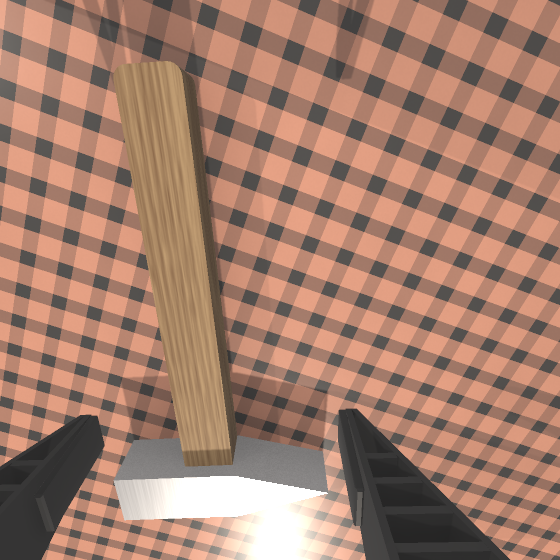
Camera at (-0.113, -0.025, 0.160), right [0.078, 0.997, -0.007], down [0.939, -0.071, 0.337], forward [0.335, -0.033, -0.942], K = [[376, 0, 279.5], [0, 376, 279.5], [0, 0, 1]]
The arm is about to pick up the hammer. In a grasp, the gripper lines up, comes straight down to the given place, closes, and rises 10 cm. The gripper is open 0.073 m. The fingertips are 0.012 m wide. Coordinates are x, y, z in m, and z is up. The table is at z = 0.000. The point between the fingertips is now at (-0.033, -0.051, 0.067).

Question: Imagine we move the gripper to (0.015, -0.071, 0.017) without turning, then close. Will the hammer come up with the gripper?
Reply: Yes

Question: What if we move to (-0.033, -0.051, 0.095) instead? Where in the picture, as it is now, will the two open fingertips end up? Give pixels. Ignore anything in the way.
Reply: (47, 516) and (354, 511)

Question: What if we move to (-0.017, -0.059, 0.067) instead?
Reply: (88, 472) and (313, 467)

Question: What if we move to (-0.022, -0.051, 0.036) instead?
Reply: (143, 396) and (327, 391)

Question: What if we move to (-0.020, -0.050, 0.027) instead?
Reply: (154, 387) and (328, 383)

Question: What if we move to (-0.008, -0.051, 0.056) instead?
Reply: (132, 465) and (336, 461)

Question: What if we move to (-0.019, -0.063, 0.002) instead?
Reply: (144, 359) and (295, 355)

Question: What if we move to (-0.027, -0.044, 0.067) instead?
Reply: (129, 443) and (362, 438)
